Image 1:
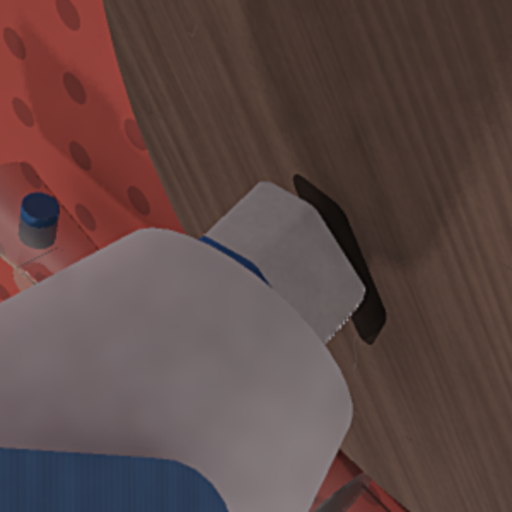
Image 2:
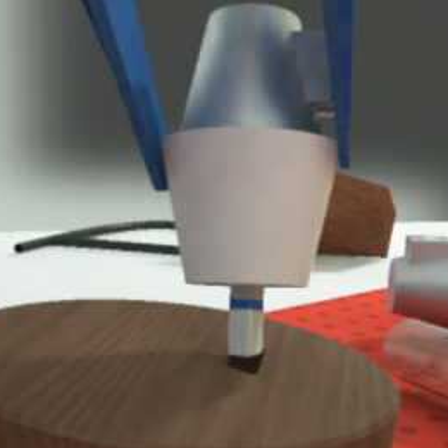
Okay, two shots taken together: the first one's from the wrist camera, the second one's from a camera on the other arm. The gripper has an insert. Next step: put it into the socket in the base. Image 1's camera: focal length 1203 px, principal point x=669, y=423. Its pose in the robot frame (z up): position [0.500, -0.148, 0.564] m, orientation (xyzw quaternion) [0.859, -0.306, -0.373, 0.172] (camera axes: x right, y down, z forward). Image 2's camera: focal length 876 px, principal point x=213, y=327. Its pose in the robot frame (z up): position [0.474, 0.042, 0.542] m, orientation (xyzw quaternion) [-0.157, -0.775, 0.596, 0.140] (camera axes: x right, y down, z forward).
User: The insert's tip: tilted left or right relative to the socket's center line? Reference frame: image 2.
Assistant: Right

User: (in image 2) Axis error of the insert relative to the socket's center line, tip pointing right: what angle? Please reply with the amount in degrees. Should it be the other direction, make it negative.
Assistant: 6

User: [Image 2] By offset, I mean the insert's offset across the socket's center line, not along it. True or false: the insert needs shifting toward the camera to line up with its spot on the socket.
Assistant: False

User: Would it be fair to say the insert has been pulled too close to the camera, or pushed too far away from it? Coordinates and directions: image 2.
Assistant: pulled

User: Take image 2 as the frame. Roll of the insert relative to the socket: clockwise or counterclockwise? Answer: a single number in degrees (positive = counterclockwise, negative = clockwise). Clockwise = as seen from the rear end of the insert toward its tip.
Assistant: -4

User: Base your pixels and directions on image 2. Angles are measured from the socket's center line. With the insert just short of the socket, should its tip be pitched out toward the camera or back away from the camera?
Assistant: Back away from the camera

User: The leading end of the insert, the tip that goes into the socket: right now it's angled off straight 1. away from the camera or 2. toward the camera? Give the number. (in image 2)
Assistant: 2
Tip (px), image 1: x=324, y=248
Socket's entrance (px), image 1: x=346, y=263
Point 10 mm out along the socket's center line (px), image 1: x=271, y=305
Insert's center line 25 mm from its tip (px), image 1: x=167, y=415
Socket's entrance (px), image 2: x=245, y=358
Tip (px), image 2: x=244, y=354
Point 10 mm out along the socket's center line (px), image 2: x=250, y=314
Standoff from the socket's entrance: 1.8 mm
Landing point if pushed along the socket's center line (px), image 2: x=243, y=362
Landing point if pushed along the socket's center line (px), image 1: x=338, y=241

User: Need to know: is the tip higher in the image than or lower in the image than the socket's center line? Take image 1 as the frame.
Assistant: Higher
